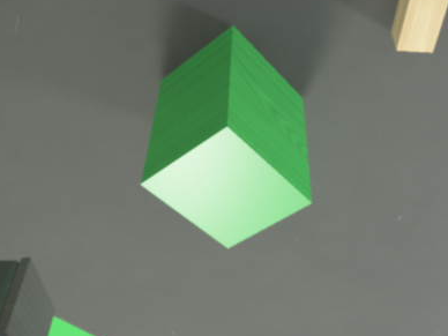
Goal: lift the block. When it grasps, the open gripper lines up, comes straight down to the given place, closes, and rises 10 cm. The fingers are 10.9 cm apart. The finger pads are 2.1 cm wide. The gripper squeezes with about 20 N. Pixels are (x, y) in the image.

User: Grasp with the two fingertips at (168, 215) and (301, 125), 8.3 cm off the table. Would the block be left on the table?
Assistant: No.
